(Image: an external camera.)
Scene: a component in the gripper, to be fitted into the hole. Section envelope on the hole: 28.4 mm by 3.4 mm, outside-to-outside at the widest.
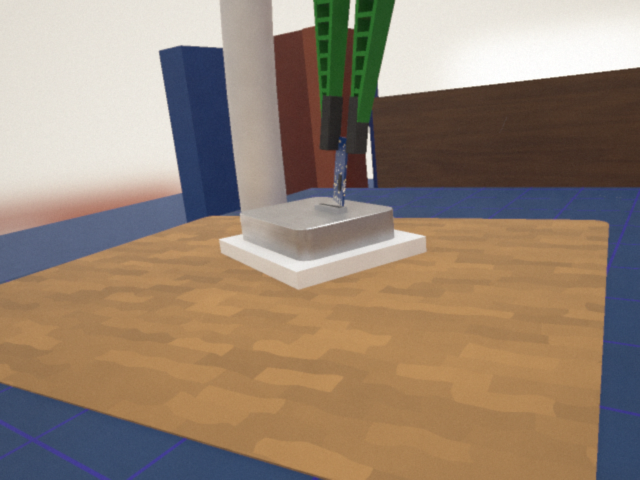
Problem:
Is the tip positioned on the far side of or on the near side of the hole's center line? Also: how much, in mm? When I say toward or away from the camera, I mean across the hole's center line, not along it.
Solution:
Unclear from this view: probably between 13.0 mm to the near side and 5.0 mm to the far side. I'd look again from closer, or from another side.
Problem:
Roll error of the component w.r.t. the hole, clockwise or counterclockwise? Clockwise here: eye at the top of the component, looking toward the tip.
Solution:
clockwise
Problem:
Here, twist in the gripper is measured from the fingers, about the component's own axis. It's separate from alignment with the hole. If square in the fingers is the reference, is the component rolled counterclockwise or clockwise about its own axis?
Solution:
clockwise
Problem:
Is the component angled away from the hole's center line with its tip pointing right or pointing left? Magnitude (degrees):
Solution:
left, 9°
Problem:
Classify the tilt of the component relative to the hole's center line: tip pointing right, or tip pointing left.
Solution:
left
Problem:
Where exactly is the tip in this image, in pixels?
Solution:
x=338, y=202
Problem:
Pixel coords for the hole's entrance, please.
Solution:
x=330, y=205
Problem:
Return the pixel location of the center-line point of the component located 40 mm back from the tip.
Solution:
x=341, y=147
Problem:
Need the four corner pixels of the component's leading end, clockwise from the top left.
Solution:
x=332, y=199, x=334, y=199, x=344, y=206, x=341, y=206
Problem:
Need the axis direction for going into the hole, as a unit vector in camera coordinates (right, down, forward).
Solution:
[0.10, 0.97, 0.24]
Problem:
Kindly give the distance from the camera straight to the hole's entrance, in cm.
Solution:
37.7 cm
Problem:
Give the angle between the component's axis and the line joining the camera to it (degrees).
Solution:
80°
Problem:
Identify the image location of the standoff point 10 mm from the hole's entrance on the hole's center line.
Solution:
x=328, y=192
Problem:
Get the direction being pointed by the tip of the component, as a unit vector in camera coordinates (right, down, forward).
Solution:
[-0.06, 0.97, 0.24]
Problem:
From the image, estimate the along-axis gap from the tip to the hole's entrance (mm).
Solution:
1.1 mm
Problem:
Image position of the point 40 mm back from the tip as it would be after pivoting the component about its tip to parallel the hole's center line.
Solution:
x=333, y=147
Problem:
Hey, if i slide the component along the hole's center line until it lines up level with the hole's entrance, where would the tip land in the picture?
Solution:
x=338, y=204
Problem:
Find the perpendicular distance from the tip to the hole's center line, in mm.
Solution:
6.2 mm
